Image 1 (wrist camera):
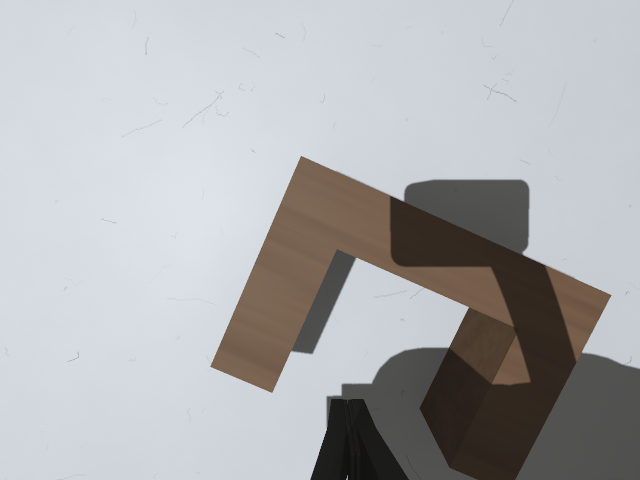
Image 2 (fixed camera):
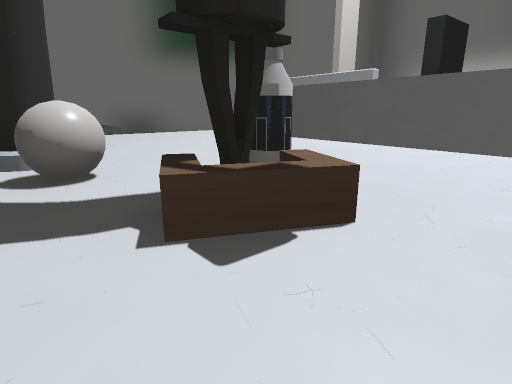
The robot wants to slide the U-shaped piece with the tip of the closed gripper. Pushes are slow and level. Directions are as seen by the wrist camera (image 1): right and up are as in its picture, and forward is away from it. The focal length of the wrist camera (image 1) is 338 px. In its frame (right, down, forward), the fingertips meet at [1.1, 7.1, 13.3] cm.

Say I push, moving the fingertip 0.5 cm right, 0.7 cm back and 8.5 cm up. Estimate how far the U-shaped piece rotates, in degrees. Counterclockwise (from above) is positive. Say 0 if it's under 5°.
-16

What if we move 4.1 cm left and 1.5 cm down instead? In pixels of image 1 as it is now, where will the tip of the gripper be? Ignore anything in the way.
[243, 458]

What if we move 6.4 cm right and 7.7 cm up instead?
[510, 223]

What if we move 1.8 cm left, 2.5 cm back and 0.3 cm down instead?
[297, 473]

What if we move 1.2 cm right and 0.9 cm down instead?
[378, 443]

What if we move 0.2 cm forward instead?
[347, 418]

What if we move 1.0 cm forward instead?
[345, 408]
